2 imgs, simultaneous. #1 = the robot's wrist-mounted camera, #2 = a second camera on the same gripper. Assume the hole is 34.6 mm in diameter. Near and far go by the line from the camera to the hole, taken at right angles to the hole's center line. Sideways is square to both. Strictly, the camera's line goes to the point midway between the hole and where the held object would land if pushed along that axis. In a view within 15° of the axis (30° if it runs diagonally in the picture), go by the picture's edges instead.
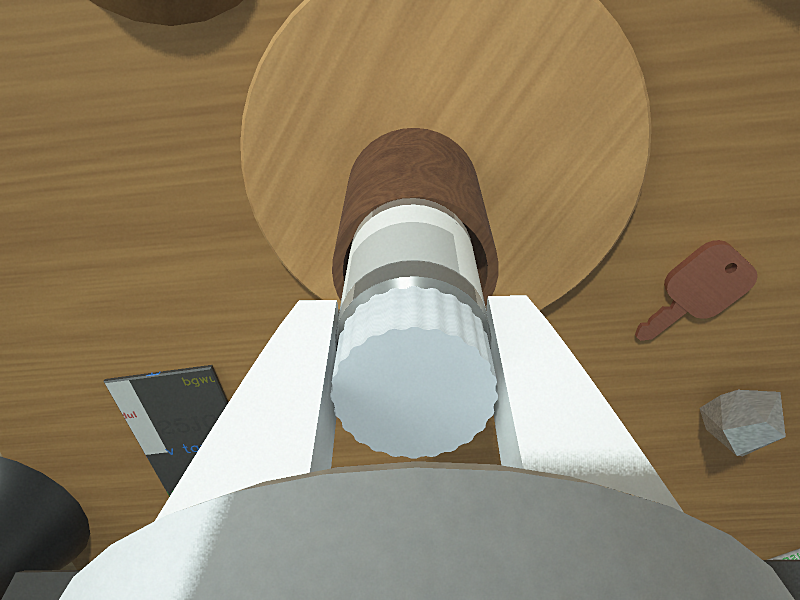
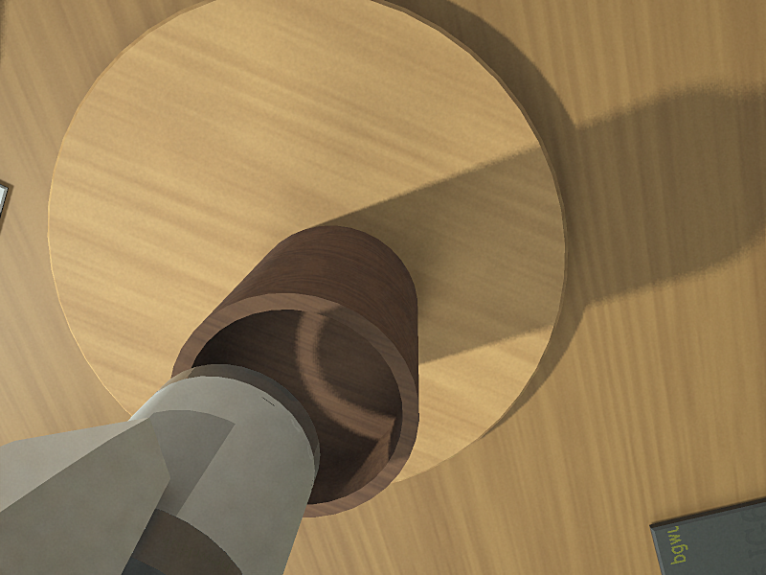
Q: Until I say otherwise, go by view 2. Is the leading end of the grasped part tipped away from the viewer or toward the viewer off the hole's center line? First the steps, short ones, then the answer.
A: If it were straight, the grasped part would be seen about 36° from end-on
It's seen about 38° from end-on
Its rear end leans 38 - 36 = 2° away from the viewer, so its leading end points toward the viewer
Final answer: toward
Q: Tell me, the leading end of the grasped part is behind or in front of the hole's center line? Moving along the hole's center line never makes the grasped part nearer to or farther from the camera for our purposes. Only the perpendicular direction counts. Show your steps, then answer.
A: View 2: leading end at (235, 438), hole at (293, 412)
View 1: leading end at (411, 251), hole at (415, 273)
Let g be the gap along the axis, d the offset away from view 2's camera, and s the offset to the right in view 2
s ≈ -6.4 mm
In view 2 it looks 6.6 mm out along the axis: 0.53 g + 0.85 d + 0.05 s = 6.6
In view 1 it looks -5.1 mm out along the axis: 0.51 g - 0.51 d + 0.69 s = -5.1
Solving: g = 4.2 mm, d = 5.5 mm
Final answer: behind
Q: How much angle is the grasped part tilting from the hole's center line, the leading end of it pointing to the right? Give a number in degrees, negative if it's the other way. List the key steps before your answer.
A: Leading end at (235, 438)
20 mm back along its center line: (179, 531)
If it were straight, that would be at (187, 530)
The difference has a component of 7.2 px to the left
At about 8.37 px/mm, that's 7.2 / 8.37 = 0.9 mm
Its rear end leans asin(0.9 / 20) = 3° that way, so its leading end points to the right
Final answer: 3
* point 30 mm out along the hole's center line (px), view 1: (417, 351)
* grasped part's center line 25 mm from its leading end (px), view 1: (412, 308)
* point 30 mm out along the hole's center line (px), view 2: (238, 552)
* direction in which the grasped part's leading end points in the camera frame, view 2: [0.10, -0.31, 0.94]
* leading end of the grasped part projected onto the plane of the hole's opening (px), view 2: (243, 424)
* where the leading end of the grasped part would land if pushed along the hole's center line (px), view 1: (411, 242)
